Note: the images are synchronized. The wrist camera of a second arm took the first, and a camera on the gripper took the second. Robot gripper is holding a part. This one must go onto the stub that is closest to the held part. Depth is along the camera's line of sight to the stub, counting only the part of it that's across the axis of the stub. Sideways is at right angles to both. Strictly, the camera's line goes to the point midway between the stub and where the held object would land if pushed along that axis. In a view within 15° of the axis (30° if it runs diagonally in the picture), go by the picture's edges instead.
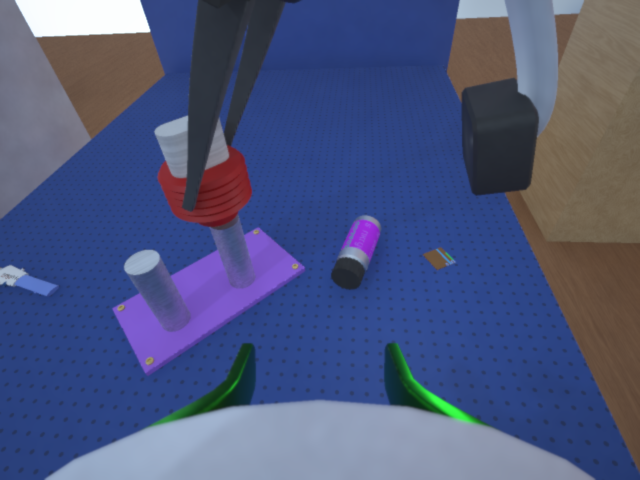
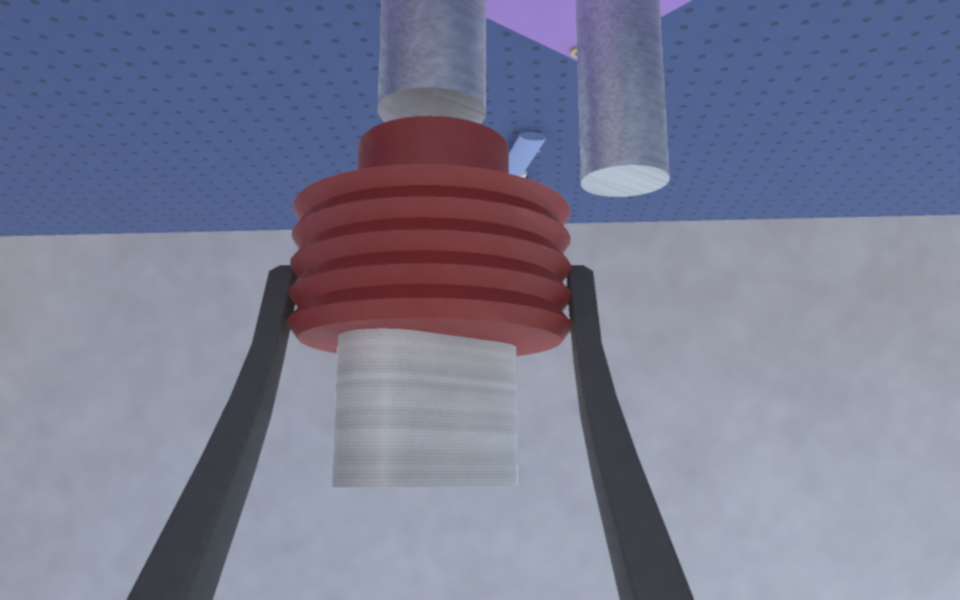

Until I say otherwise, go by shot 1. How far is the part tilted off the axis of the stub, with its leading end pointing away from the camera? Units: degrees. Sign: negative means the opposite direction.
0
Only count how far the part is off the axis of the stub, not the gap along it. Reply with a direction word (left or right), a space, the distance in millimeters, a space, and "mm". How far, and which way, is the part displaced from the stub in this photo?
left 3 mm
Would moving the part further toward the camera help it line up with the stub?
Yes
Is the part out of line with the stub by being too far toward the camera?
No
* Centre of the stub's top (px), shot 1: (223, 219)
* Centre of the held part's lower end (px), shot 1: (217, 212)
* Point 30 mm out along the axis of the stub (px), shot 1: (211, 182)
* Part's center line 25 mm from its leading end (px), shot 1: (206, 181)
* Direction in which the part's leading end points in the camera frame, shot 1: [0.06, 0.72, 0.69]
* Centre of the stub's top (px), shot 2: (432, 113)
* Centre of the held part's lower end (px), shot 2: (434, 148)
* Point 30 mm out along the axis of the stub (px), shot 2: (429, 267)
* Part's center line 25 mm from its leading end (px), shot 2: (432, 275)
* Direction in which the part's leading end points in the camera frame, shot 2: [0.00, -0.98, 0.22]
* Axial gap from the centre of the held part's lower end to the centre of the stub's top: 6 mm
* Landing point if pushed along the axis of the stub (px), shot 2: (434, 119)
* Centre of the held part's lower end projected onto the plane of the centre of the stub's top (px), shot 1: (219, 219)
